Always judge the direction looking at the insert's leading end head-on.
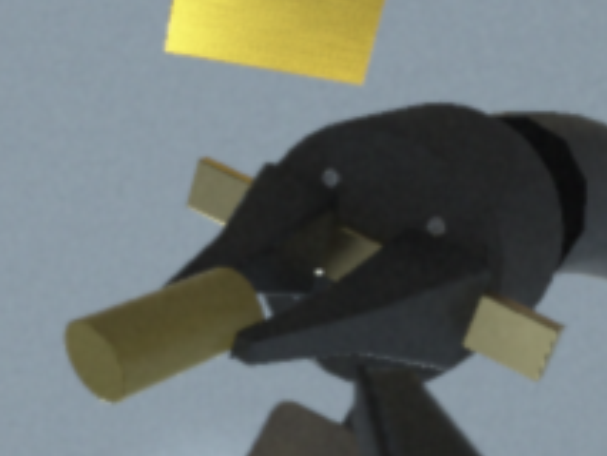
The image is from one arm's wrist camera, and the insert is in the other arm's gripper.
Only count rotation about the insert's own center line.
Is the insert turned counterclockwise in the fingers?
no
